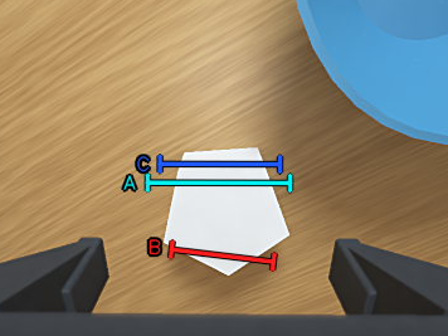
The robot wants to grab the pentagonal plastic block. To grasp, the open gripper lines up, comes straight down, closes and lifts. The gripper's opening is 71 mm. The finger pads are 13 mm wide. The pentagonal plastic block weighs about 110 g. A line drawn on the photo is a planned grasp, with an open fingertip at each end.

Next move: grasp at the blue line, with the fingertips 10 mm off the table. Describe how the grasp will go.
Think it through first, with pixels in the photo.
Open fingertips: [160, 164] and [280, 164]
Way in: clear.
The fingers overlap it by 24 mm from their tips.
Width at the pads: 53 mm
Once gripped, the pads press on it about 20° from head-on.
Weight: about 110 g
Center of mass: [224, 207], 27 mm horizontally from the middle of where it's gripped
The pads can hold that.
Answer: It's held firmly, and lifts cleanly.
